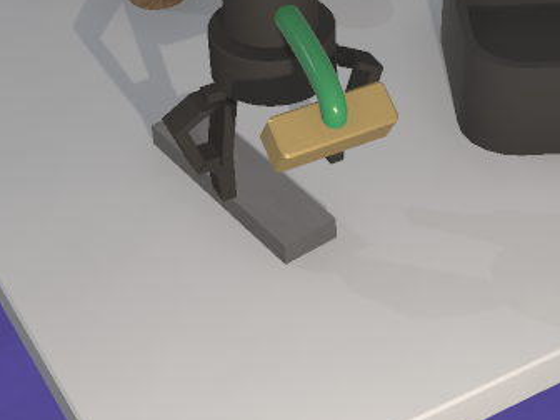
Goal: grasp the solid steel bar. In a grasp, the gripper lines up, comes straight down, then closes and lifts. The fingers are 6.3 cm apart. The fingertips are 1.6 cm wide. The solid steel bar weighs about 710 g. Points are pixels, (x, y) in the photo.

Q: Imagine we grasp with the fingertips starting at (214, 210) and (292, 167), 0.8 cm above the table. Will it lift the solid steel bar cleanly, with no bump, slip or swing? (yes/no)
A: yes
